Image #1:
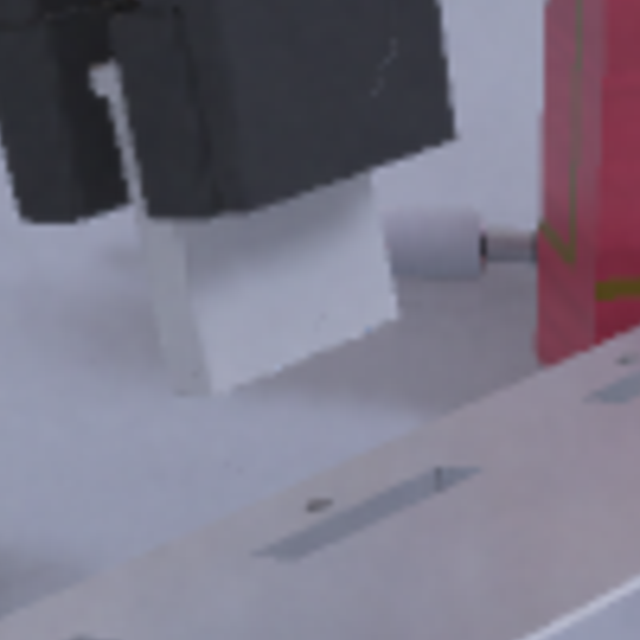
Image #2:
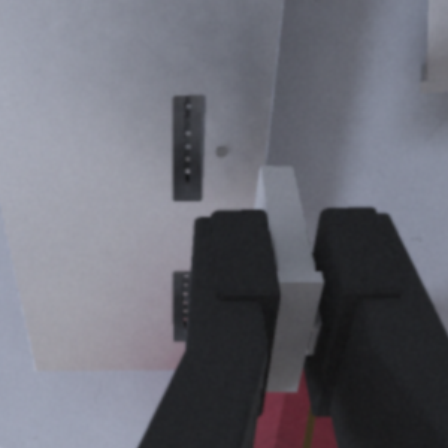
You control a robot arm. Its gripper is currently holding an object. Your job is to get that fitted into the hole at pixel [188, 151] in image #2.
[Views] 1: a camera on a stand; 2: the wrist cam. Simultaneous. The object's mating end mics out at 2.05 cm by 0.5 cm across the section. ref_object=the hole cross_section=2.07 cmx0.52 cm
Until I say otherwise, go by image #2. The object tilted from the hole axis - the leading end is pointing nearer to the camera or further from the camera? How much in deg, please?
1.0° further
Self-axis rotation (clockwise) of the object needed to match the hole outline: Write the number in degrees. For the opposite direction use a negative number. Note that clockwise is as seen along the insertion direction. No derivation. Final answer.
-1.9
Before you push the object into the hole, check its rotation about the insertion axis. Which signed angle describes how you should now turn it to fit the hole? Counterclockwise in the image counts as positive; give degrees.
+1.9°
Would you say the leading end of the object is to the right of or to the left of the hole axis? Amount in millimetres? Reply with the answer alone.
11.4 mm right
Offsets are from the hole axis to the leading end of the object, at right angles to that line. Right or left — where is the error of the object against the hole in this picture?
Right
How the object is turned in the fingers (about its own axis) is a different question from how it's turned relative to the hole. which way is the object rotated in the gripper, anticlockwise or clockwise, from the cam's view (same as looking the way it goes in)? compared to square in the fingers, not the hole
clockwise
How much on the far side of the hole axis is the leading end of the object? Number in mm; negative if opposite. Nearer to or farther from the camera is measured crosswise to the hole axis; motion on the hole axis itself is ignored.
8.1
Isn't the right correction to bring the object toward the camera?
Yes
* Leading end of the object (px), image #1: [288, 357]
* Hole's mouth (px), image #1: [370, 511]
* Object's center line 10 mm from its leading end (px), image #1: [262, 233]
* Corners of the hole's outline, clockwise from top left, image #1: [247, 555], [438, 465], [487, 468], [296, 560]
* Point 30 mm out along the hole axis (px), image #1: [291, 117]
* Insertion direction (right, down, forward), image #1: [0.19, 0.98, 0.10]
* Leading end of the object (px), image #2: [268, 218]
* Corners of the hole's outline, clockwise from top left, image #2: [172, 95], [206, 94], [202, 201], [172, 201]
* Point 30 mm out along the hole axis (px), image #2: [195, 281]
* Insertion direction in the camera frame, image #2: [0.01, -0.71, 0.70]
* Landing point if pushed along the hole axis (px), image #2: [261, 181]
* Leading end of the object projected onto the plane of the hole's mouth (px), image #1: [312, 476]
